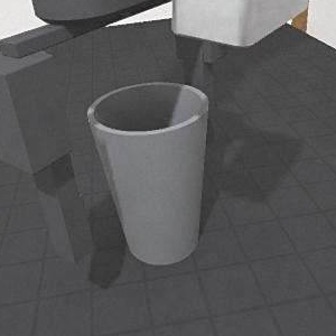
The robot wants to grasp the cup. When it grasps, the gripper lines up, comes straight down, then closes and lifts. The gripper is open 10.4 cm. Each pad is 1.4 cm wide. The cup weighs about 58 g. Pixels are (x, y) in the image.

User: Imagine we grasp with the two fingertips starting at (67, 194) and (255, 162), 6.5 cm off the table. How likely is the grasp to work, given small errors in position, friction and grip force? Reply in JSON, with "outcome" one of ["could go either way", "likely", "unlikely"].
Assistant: {"outcome": "could go either way"}
